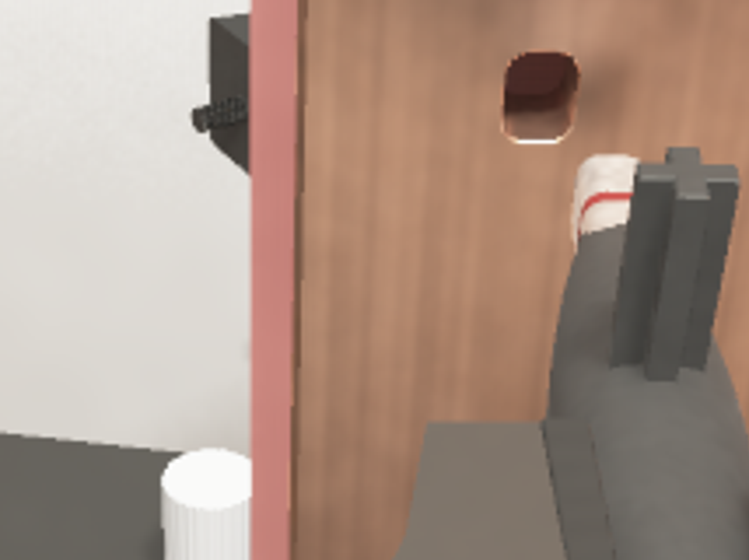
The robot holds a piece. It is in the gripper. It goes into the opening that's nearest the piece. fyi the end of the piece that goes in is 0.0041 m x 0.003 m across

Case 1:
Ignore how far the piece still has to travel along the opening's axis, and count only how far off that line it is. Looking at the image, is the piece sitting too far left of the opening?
No
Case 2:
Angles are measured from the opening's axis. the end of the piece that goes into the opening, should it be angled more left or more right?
left
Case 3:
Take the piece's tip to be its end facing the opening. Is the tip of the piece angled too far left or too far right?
Too far right
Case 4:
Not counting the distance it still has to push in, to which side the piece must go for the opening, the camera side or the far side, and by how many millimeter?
To the camera side, 2.7 mm.
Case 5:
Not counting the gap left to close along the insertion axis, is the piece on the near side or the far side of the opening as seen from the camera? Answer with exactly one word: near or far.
far
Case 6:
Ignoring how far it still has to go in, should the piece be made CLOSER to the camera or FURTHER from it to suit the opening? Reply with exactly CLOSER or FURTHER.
CLOSER
